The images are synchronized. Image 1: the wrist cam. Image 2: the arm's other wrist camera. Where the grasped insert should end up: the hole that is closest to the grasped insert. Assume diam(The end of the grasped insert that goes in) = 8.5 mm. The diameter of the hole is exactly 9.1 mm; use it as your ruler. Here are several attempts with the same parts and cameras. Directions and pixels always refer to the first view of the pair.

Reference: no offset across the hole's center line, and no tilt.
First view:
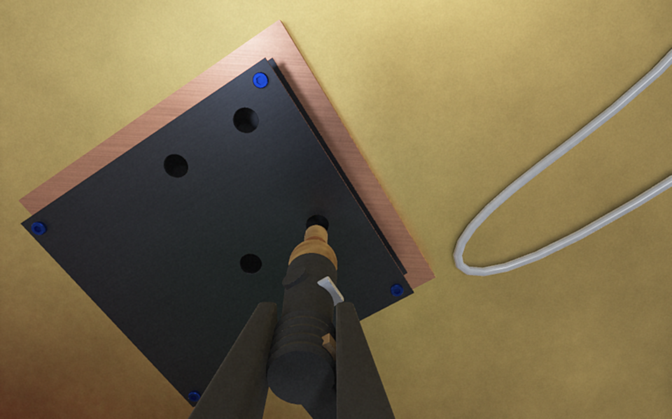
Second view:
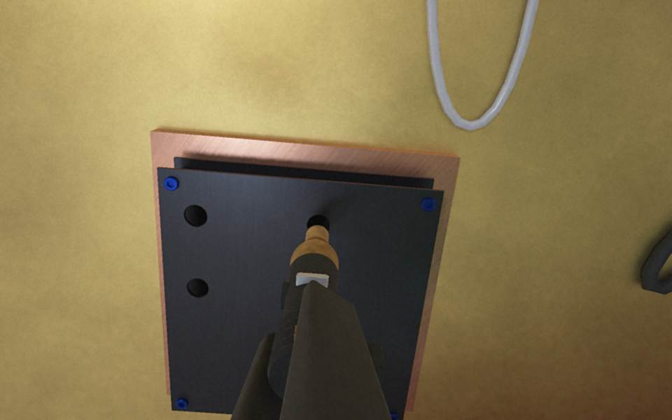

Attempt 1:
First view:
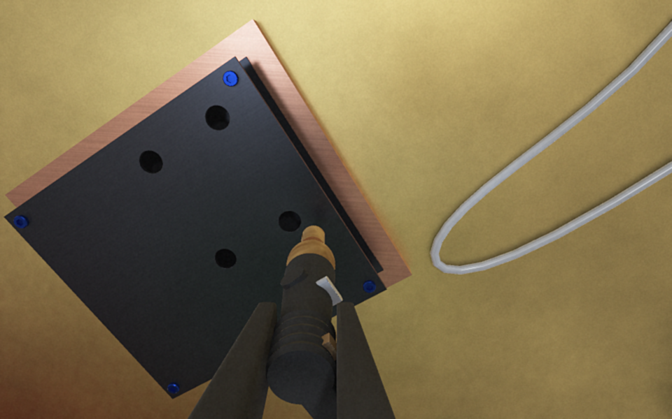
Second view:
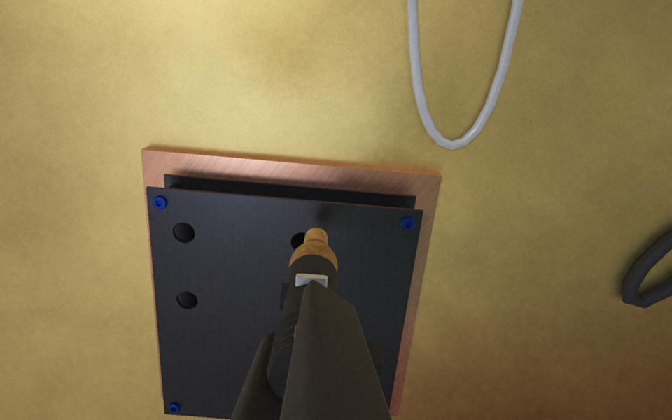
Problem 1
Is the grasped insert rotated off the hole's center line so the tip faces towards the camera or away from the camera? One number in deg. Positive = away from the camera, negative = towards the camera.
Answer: 0.8
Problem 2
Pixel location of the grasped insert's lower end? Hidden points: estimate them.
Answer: (313, 235)
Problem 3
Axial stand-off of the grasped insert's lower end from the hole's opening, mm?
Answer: 12 mm

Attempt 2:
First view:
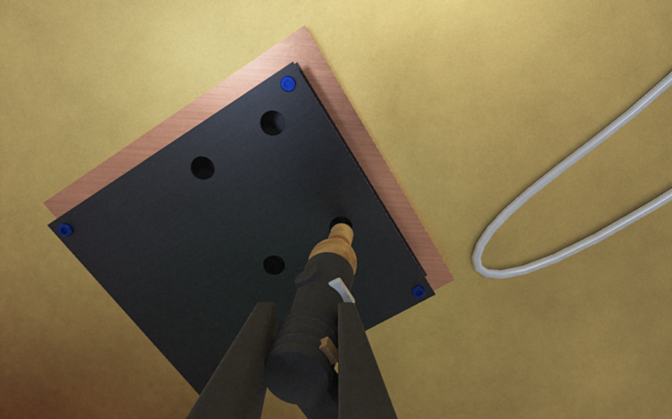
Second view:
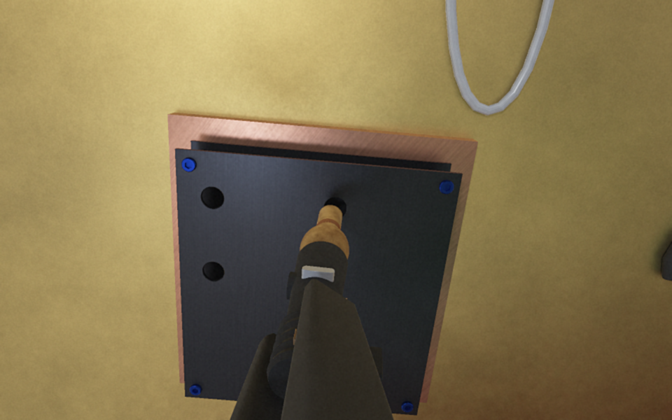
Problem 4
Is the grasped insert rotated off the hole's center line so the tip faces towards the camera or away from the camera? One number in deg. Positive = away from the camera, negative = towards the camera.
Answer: -1.9
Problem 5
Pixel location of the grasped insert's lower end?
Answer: (342, 232)
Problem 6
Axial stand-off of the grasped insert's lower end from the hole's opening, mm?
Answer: 11 mm

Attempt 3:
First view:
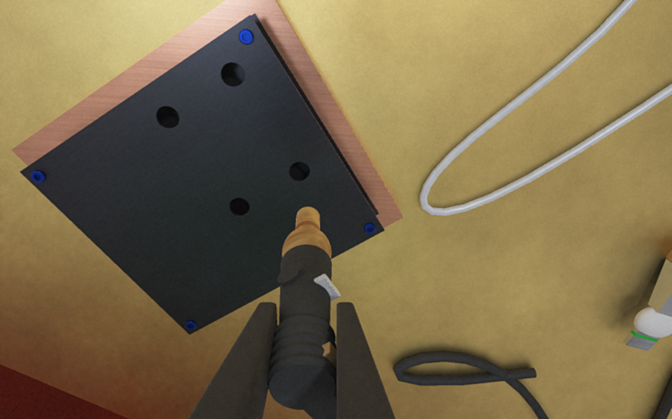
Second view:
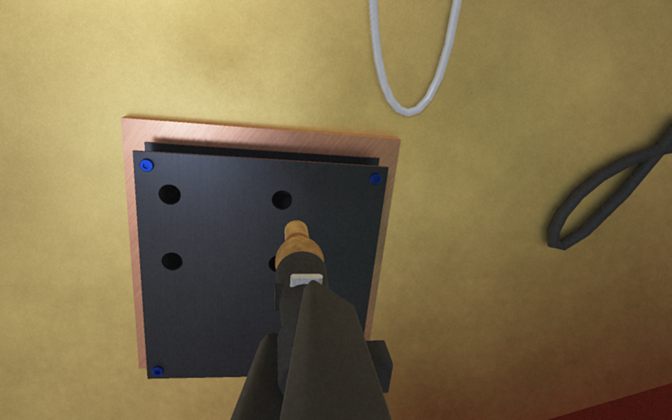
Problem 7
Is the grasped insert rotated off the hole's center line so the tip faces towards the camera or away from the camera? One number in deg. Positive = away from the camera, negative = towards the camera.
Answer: -0.9
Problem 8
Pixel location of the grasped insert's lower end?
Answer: (308, 215)
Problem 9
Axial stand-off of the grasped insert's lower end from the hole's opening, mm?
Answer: 37 mm

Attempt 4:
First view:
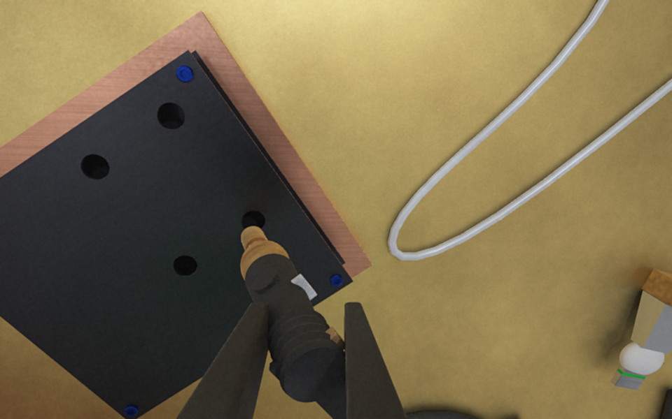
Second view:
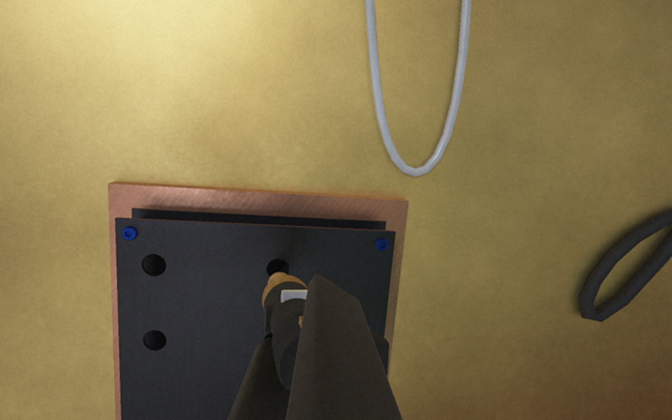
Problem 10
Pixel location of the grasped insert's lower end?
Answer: (251, 235)
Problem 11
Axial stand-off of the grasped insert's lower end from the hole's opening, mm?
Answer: 11 mm
